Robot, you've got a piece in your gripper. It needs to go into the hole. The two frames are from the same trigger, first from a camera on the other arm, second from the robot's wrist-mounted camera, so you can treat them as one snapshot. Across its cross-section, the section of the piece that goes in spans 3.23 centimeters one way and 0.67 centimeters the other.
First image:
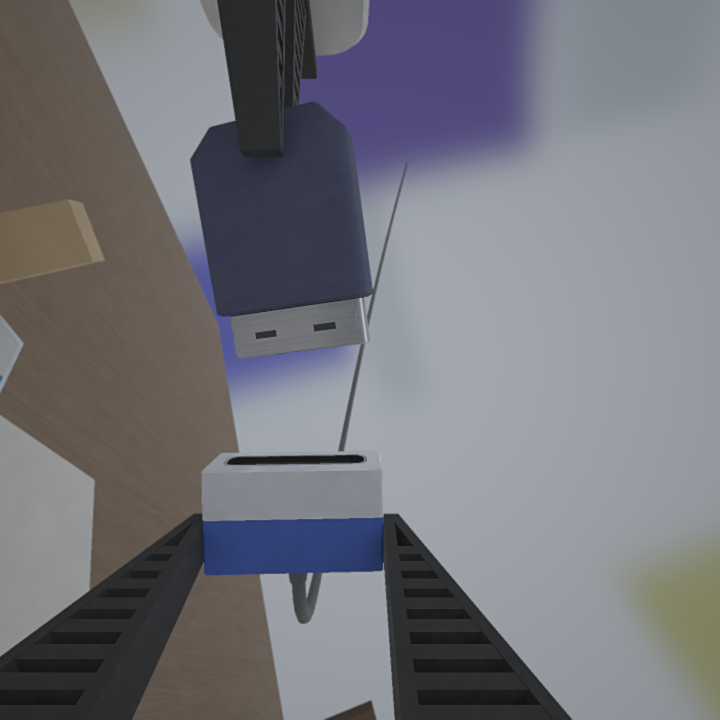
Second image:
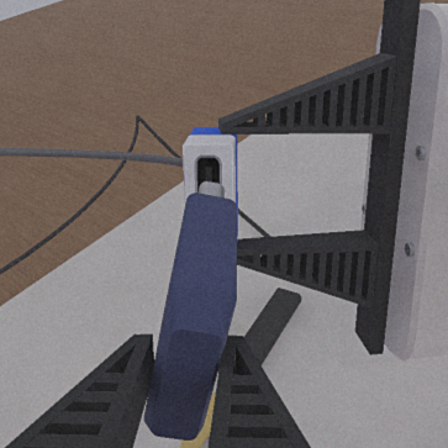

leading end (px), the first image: (302, 350)
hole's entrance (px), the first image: (296, 460)
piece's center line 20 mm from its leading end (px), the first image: (289, 265)
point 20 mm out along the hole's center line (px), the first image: (295, 377)
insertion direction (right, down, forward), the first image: [0.01, 1.00, 0.05]
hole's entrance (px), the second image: (209, 206)
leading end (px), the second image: (201, 235)
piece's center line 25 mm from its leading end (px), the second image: (195, 294)
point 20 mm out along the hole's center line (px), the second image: (201, 232)
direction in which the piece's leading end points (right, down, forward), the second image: [-0.03, -0.39, 0.92]
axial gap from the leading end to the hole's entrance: 27 mm
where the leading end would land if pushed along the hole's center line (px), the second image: (211, 200)
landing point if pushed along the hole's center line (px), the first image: (304, 460)
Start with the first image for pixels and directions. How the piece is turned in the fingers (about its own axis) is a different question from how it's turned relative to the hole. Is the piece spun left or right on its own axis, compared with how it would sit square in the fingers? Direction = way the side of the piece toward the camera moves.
left
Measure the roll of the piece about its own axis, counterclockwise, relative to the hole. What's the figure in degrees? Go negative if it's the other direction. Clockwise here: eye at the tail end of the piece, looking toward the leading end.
-13
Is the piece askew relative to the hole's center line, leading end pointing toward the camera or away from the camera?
away
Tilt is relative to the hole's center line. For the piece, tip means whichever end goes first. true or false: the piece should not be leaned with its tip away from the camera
true
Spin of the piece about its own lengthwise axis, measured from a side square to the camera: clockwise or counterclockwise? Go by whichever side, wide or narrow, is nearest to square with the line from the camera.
clockwise
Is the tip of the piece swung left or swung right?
It's swung right.
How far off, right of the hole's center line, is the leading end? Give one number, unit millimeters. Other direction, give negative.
+2
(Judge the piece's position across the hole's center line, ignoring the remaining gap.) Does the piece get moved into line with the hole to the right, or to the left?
left
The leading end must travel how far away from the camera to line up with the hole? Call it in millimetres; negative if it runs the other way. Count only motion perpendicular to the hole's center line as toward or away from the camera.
+1
